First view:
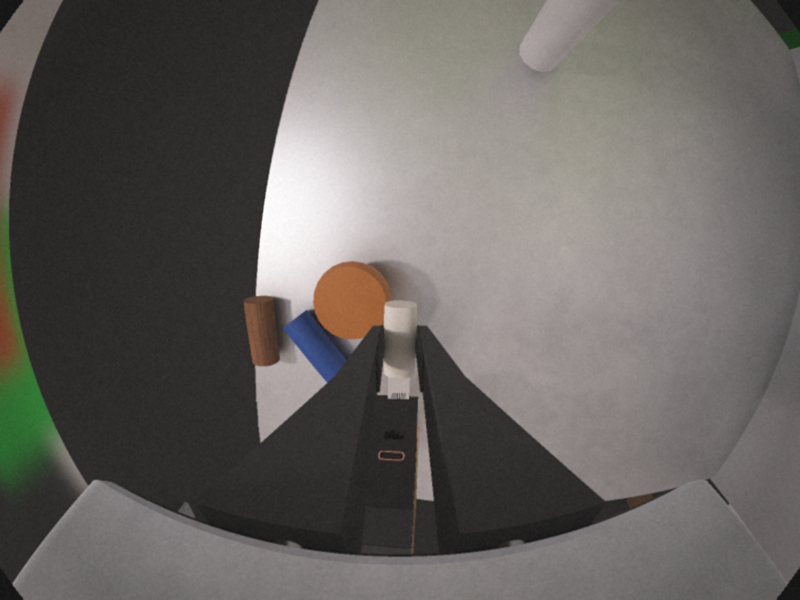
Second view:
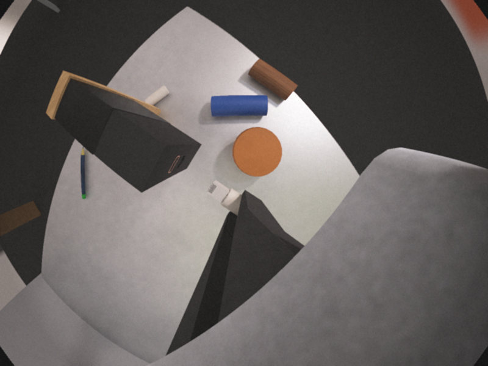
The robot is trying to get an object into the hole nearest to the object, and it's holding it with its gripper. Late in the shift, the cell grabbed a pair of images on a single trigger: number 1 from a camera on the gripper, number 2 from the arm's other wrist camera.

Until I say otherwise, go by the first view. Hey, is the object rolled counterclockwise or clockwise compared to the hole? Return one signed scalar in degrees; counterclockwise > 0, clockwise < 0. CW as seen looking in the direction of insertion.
4

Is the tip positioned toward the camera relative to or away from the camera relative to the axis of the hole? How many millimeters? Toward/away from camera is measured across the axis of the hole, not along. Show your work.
The first view: tip at [398, 395], hole at [394, 435]
The second view: tip at [210, 186], hole at [181, 161]
Let g be the gap along the axis, d the offset away from the first view's camera, and s the offset to the right in the first view
s ≈ 2.7 mm
In the first view it looks 22.7 mm out along the axis: 0.75 g + 0.66 d - 0.01 s = 22.7
In the second view it looks 31.1 mm out along the axis: 0.98 g + 0.19 d + 0.07 s = 31.1
Solving: g = 31.9 mm, d = -1.8 mm
Answer: 1.8 mm toward

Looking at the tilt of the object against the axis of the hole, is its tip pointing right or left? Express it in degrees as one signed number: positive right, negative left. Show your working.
Tip at [398, 395]
50 mm back along its center line: [400, 311]
If it were straight, that would be at [398, 311]
The difference has a component of 2.6 px right
At about 2.0 px/mm, that's 2.6 / 2.0 = 1.3 mm
Its rear end leans asin(1.3 / 50) = 1° that way, so its tip points left
Answer: -1

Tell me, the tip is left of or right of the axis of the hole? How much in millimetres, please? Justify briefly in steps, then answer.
Tip at [398, 395], hole at [394, 435]
Gap along the axis ≈ 31.9 mm
Pushed straight in, it lands at [398, 437]
Its miss has a component of 4.4 px right
Scale that way ≈ 1.62 px/mm
Offset = 4.4 / 1.62 = 2.7 mm
Answer: 2.7 mm right
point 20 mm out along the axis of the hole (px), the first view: [393, 410]
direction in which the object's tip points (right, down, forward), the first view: [-0.03, 0.96, 0.26]
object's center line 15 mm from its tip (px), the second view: [225, 196]
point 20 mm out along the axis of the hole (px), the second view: [200, 175]
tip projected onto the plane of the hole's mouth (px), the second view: [178, 165]
